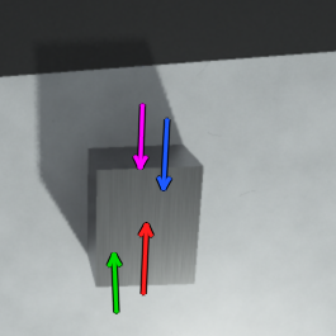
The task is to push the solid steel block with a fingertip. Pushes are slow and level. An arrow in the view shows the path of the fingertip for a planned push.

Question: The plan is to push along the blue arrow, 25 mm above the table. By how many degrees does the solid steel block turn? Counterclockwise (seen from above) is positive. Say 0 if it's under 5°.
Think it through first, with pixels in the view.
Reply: The push goes from [167, 120] to [163, 188].
In the view, it goes mostly down.
The center of mass is at [140, 214].
The push's line passes right of the center of mass.
Pushing down, right of the center of mass, turns it clockwise.
Answer: -7
